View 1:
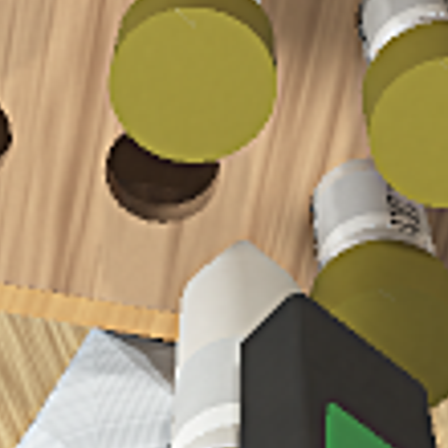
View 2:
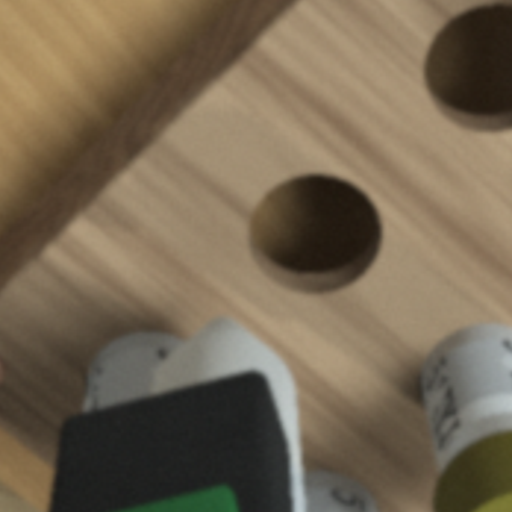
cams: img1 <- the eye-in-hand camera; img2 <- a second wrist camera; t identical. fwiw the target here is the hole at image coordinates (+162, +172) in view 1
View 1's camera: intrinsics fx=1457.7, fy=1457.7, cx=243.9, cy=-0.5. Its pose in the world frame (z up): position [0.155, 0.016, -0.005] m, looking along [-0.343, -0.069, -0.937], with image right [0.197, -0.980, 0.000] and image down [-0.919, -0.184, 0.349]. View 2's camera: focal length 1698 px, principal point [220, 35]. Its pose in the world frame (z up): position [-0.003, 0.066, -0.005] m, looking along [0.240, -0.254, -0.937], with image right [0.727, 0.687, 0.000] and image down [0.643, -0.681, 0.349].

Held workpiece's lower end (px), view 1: [242, 253]
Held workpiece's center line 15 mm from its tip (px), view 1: [242, 319]
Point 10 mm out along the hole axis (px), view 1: [158, 208]
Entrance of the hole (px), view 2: [315, 234]
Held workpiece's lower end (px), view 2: [222, 331]
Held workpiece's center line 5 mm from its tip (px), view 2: [223, 355]
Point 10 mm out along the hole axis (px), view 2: [320, 277]
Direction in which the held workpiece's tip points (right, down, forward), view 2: [0.00, -0.35, 0.94]
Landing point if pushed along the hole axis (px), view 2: [222, 281]
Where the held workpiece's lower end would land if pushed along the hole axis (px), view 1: [242, 210]

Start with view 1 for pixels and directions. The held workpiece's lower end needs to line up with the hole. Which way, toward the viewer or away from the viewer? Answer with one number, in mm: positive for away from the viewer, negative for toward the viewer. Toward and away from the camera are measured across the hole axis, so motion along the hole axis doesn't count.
-5

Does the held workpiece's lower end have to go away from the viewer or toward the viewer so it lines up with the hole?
Toward

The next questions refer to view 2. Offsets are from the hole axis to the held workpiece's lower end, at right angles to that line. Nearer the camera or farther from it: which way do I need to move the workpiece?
Nearer the camera.

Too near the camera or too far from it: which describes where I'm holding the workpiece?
Too far from it.
